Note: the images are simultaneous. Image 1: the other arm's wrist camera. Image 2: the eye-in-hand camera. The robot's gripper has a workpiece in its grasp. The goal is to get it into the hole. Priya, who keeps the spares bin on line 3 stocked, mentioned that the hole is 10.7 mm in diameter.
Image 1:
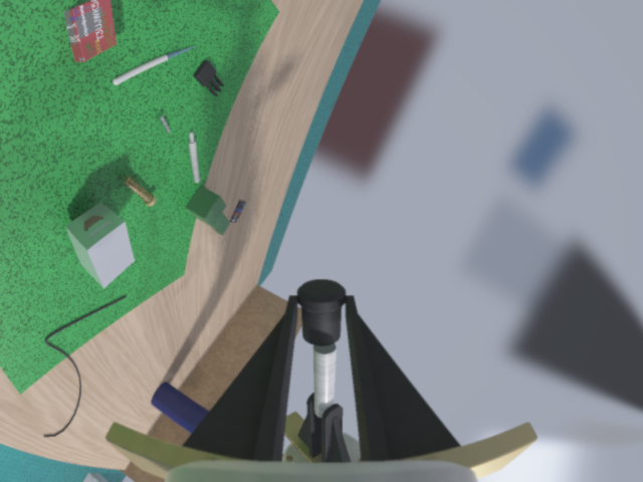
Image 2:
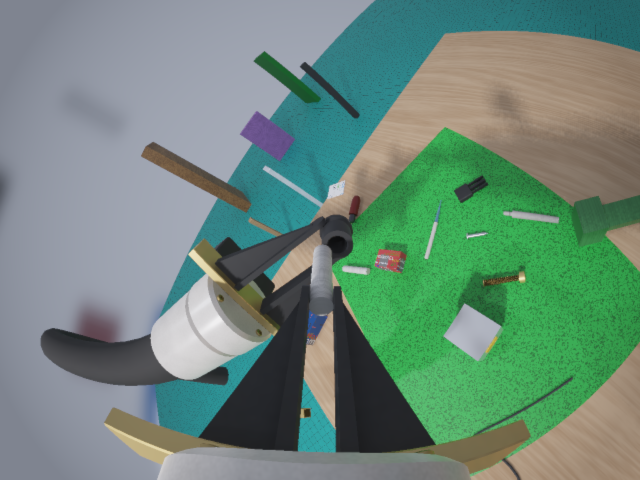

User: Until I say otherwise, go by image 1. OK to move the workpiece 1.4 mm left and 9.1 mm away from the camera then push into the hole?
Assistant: Yes. It's already straight, so go ahead.
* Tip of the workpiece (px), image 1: (324, 347)
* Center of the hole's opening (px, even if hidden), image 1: (321, 334)
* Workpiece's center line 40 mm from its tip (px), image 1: (324, 404)
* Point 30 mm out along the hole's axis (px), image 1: (321, 379)
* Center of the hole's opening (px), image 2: (337, 245)
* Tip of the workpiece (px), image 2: (322, 252)
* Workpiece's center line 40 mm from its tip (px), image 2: (321, 297)
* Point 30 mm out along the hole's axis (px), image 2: (340, 275)
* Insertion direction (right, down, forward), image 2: [0.02, -0.42, 0.91]
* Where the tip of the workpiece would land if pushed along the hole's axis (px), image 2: (322, 252)
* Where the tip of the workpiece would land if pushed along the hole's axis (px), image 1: (324, 346)
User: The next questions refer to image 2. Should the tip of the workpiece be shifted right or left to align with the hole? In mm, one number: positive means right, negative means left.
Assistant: +8.2
